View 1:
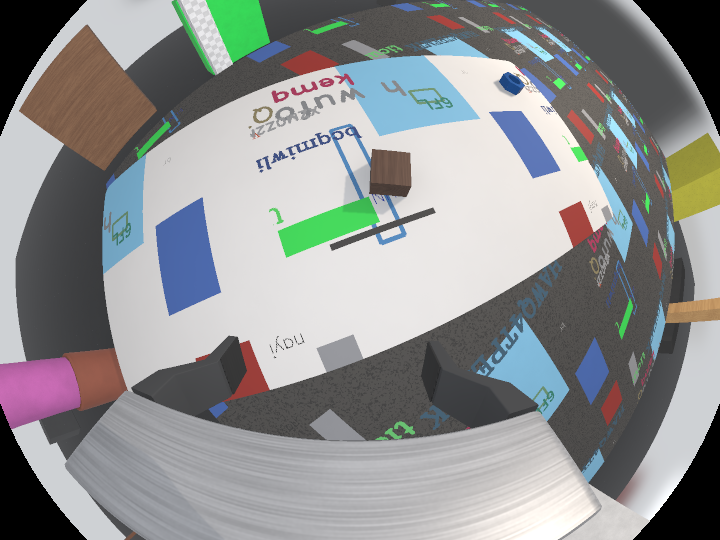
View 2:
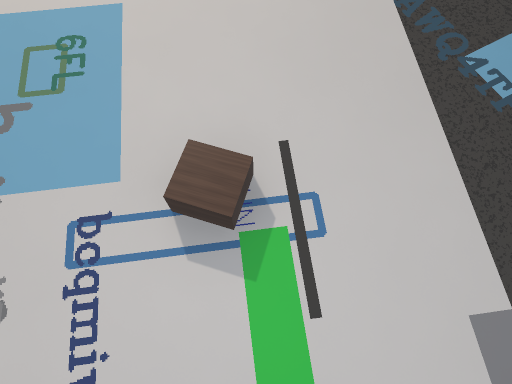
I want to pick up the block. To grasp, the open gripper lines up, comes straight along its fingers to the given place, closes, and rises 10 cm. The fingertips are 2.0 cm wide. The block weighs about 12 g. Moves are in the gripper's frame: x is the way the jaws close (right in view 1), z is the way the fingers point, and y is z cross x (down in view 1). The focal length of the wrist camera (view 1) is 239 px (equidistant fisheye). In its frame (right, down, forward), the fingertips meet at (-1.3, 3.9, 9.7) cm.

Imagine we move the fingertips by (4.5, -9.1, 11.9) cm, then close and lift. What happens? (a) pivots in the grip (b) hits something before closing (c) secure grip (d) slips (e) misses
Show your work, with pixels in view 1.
Open fingertips: (348, 170) and (444, 176)
Their height above the table: 0.9 cm
Way in: clear.
The fingers overlap it by 1.6 cm from their tips.
Width at the pads: 3.1 cm
Once gripped, the pads press on it head-on.
Weight: about 12 g
Center of mass: (389, 172)
The pads can hold that.
Answer: c
